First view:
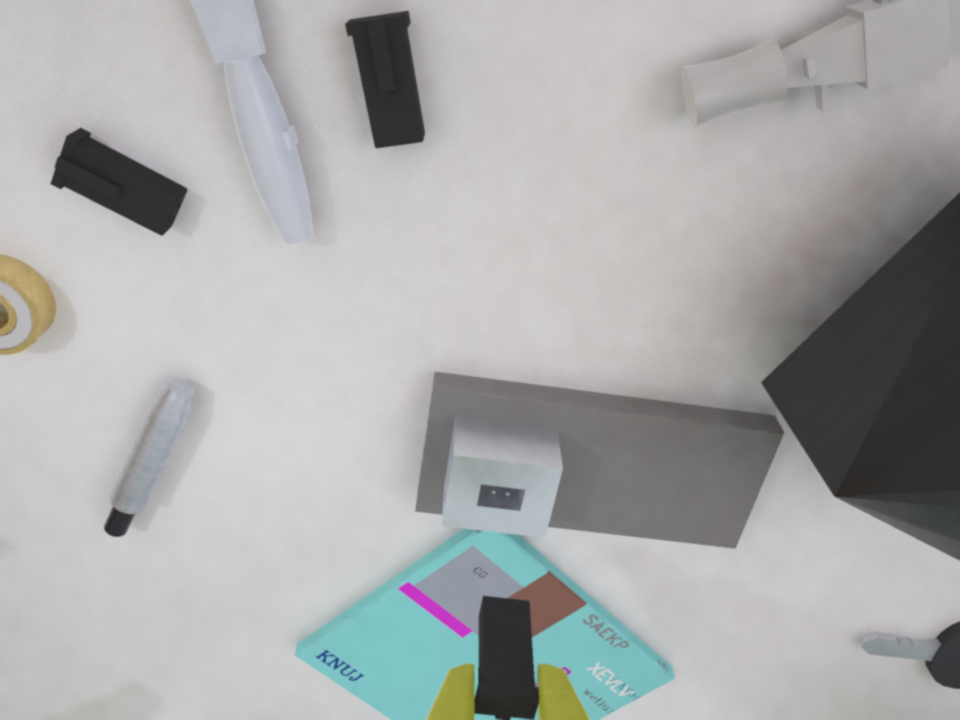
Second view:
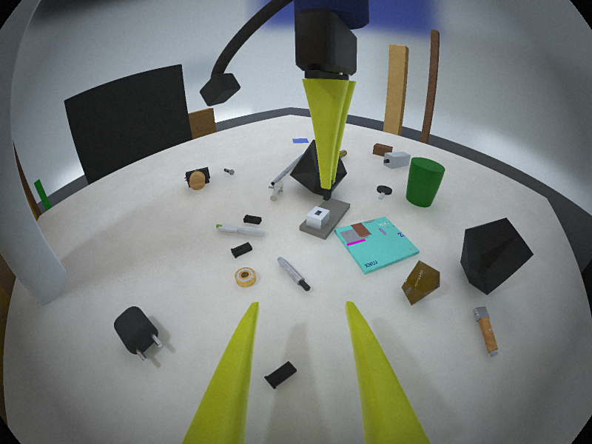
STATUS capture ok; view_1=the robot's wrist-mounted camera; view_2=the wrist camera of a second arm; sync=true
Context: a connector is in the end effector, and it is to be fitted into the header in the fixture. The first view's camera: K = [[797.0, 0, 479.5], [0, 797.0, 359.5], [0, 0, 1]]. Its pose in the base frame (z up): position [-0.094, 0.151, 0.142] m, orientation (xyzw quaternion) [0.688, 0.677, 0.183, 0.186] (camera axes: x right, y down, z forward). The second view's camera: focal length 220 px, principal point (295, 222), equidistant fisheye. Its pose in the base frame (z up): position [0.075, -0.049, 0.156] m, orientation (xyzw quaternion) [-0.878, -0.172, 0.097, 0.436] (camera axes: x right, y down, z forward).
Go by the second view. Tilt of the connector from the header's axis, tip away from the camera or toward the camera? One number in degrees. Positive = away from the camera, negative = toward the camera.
0
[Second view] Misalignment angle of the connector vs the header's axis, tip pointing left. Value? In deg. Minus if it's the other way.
0
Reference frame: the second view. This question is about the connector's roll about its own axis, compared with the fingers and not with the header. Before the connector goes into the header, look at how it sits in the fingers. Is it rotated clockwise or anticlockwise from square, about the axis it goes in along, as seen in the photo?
It's rotated clockwise from square.
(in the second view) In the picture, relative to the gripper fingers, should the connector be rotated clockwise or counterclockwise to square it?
It should be rotated counterclockwise.
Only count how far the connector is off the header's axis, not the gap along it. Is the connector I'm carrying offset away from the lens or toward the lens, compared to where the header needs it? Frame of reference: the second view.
It's offset toward the lens.
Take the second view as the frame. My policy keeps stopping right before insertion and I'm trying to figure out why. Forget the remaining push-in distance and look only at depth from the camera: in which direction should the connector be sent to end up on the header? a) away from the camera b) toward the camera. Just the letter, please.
a
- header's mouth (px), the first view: (500, 497)
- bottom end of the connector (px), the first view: (503, 607)
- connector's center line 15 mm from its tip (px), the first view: (505, 672)
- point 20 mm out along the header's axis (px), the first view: (503, 567)
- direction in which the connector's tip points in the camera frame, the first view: [0.00, -0.50, 0.86]
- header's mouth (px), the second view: (318, 212)
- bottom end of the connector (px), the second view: (327, 198)
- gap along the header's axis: 21.1 mm
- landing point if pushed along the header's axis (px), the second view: (326, 214)
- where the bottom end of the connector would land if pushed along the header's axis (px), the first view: (501, 531)
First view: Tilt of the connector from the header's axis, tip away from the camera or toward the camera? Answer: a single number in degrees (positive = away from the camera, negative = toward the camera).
0
